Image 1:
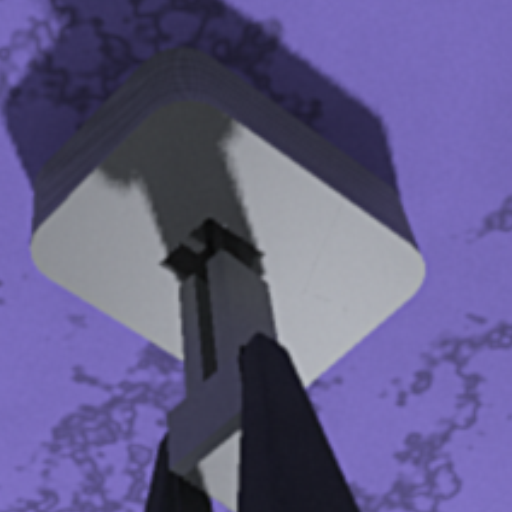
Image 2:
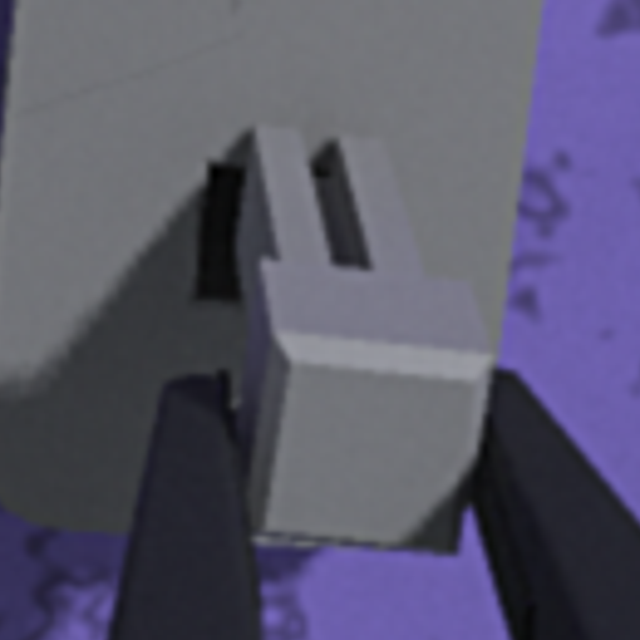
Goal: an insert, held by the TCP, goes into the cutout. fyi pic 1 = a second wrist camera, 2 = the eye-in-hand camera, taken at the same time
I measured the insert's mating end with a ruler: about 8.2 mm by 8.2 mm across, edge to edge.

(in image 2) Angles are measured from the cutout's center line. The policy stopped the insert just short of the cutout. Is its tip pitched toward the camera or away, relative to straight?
Its tip is pitched toward the camera.

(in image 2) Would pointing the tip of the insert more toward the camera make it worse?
Yes

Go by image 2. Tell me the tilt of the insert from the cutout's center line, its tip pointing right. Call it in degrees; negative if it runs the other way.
1

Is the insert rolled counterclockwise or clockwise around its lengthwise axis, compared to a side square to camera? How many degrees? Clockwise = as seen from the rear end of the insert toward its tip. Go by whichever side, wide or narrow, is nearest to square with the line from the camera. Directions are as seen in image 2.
20° clockwise

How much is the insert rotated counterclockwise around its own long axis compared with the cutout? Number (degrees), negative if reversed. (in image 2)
-2

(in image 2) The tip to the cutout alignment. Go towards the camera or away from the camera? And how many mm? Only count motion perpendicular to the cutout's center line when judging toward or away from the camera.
3 mm away

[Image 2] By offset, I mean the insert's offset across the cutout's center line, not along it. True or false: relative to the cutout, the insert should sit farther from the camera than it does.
True

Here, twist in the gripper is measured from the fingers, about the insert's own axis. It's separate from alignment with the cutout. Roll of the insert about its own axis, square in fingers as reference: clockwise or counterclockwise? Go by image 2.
Clockwise

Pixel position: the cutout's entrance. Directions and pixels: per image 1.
[212, 258]

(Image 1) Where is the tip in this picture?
[223, 283]

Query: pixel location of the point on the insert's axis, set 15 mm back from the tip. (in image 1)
[233, 369]

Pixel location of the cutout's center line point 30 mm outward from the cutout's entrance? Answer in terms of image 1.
[239, 453]

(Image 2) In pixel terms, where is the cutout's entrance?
[271, 239]

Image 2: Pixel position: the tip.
[308, 190]

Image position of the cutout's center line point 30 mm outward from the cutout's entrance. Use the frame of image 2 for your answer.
[331, 495]

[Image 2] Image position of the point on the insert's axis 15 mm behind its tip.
[335, 310]

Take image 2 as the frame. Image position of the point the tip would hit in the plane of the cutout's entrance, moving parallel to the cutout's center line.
[308, 188]

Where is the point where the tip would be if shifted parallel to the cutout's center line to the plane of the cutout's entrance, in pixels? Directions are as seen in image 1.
[222, 281]

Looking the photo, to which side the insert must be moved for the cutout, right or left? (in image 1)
Left

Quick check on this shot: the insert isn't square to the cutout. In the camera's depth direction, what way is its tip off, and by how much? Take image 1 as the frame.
Away from the camera, 2°

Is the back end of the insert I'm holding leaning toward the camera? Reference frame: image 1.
Yes.
